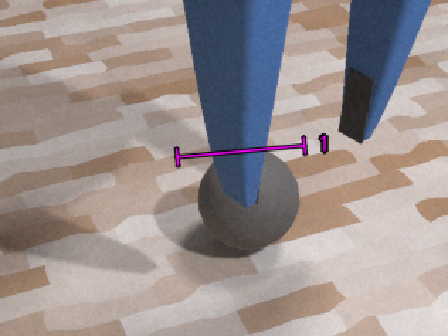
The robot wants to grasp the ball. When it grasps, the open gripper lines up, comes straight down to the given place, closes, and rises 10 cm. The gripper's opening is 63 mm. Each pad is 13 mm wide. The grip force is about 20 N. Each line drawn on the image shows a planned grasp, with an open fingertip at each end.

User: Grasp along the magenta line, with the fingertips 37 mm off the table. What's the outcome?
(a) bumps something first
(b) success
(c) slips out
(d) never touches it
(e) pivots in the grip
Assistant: c
